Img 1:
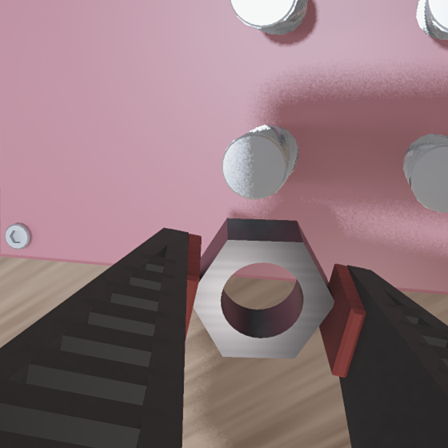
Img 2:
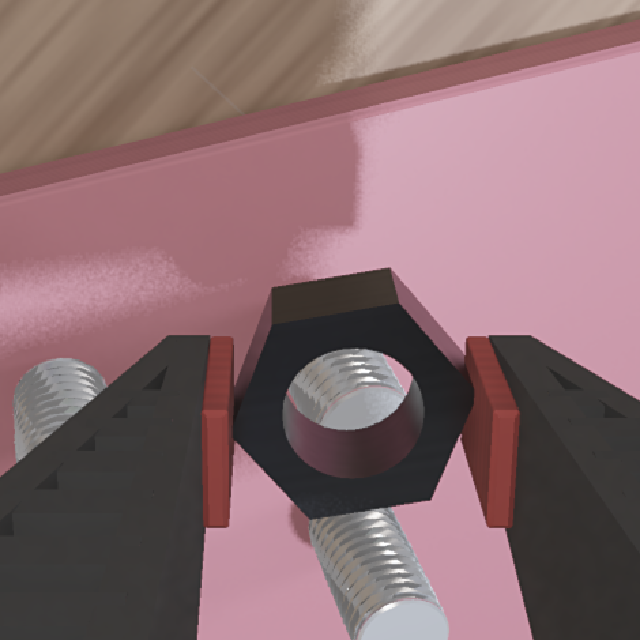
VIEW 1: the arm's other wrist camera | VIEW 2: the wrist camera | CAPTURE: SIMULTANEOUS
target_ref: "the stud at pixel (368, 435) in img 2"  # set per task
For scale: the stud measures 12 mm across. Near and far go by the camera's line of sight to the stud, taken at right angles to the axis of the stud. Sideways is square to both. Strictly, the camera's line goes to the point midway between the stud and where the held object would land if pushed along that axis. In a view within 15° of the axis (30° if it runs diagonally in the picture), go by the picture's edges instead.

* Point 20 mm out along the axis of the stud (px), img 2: [425, 541]
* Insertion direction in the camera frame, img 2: [-0.21, -0.41, 0.89]
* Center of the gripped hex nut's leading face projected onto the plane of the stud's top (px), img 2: [317, 315]
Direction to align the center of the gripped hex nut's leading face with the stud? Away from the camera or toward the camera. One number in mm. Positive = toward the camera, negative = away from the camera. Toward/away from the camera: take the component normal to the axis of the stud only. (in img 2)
-16
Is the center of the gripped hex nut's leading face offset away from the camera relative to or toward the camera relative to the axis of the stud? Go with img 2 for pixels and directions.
Toward
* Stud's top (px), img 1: [253, 167]
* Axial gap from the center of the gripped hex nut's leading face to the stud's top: 12 mm
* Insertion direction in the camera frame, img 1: [0.18, -0.18, 0.97]
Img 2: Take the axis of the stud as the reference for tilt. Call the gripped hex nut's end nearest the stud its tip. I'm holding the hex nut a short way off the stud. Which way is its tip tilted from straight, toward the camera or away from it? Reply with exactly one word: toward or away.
away
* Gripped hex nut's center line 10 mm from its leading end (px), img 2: [353, 413]
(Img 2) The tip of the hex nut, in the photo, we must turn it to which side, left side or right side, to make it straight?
left
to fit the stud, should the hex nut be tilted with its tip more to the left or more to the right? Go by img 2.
left
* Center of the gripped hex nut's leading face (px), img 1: [258, 274]
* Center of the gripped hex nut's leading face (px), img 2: [347, 370]
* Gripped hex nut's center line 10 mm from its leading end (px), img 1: [261, 300]
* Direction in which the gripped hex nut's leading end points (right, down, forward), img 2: [0.00, -0.32, 0.95]
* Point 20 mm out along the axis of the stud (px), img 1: [235, 182]
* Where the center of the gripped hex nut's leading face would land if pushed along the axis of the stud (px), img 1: [267, 257]
